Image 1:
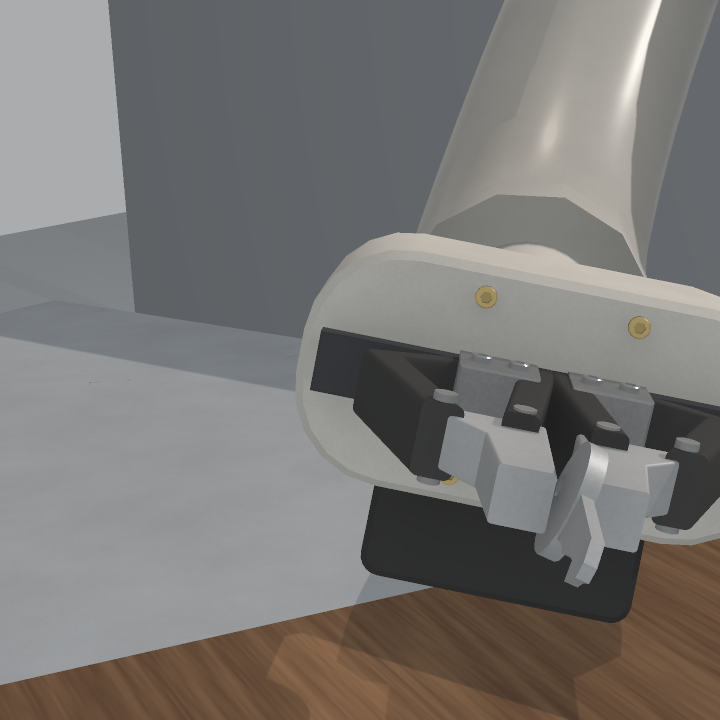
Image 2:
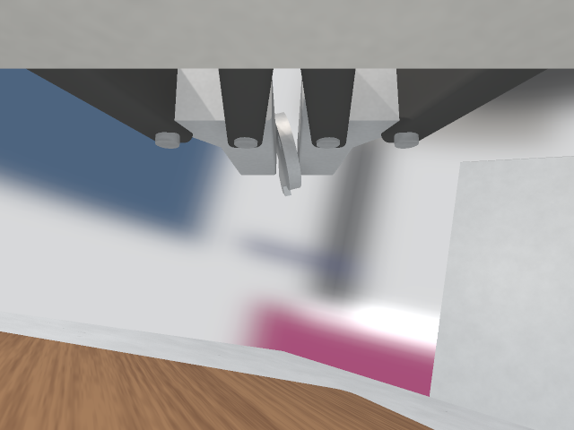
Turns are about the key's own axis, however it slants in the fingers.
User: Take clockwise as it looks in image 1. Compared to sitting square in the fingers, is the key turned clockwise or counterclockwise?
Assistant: clockwise
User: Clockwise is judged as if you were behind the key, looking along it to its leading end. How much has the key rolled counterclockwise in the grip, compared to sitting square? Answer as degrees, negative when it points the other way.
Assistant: +15
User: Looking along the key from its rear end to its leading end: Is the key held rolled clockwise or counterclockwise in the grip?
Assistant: counterclockwise
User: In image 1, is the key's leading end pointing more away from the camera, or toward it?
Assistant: toward
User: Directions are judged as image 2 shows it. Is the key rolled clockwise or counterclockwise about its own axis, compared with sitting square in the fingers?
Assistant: counterclockwise
